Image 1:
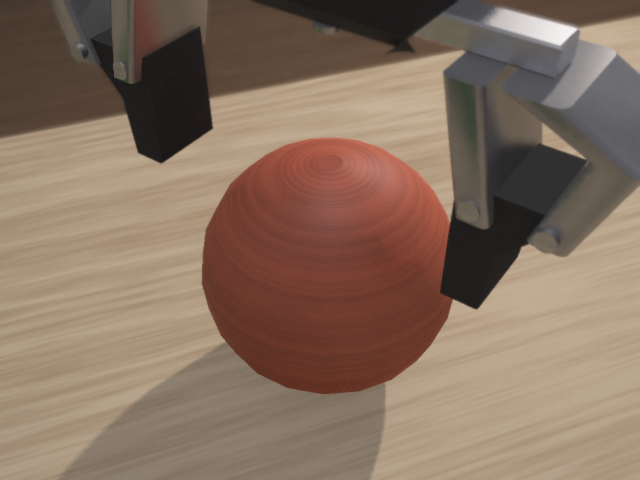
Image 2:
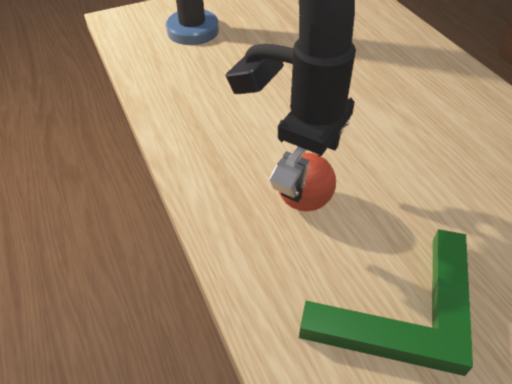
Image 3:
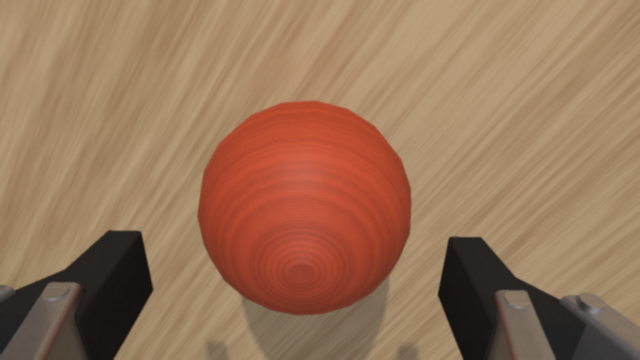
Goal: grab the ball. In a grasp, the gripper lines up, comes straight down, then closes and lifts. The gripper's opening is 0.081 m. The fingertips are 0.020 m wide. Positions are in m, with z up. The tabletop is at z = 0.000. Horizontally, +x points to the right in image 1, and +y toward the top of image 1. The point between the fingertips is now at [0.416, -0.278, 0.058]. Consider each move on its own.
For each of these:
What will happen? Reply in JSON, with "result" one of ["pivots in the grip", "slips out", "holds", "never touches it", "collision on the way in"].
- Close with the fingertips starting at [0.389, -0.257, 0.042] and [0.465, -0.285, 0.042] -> {"result": "holds"}
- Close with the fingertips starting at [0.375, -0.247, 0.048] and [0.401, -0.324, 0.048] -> {"result": "slips out"}
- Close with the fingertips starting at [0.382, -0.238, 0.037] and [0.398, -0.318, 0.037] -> {"result": "slips out"}
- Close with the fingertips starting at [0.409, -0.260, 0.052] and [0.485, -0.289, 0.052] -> {"result": "collision on the way in"}
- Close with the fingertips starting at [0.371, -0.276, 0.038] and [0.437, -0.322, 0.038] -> {"result": "slips out"}
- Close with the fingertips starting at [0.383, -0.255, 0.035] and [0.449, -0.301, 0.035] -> {"result": "holds"}
